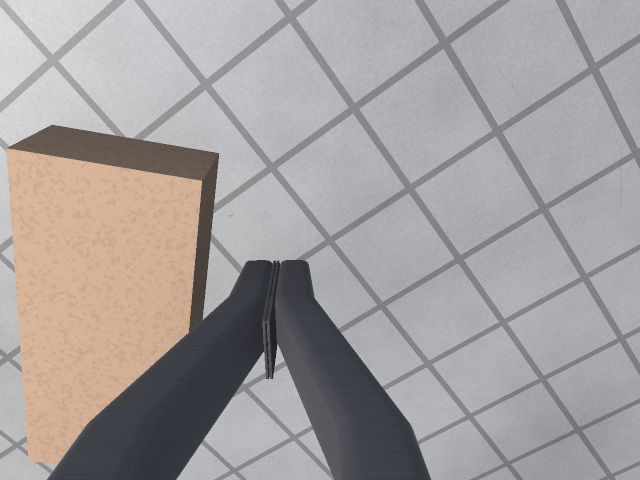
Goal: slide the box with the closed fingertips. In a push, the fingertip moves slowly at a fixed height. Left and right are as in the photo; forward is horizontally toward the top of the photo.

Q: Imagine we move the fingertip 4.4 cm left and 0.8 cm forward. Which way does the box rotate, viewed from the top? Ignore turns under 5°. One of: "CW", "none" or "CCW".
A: CCW
